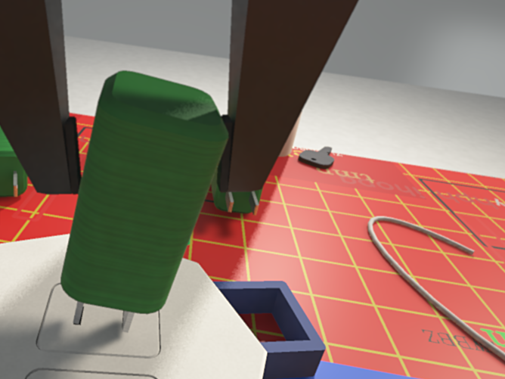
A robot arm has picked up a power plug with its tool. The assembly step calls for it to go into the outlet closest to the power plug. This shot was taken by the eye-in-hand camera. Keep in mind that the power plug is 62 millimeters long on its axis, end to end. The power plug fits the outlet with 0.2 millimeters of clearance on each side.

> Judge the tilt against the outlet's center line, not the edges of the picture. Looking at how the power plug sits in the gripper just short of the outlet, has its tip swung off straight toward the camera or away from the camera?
Its tip has swung 2° away from the camera.
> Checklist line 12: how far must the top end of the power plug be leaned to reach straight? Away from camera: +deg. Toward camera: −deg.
2°
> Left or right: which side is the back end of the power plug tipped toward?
Right
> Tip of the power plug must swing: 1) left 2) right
2
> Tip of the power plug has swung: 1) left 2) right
1
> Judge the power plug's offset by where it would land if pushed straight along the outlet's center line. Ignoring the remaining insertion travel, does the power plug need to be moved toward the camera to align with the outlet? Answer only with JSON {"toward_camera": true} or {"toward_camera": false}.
{"toward_camera": false}
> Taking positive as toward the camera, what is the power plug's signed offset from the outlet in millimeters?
+3 mm
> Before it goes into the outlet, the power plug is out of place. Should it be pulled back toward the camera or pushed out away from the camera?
Pushed out
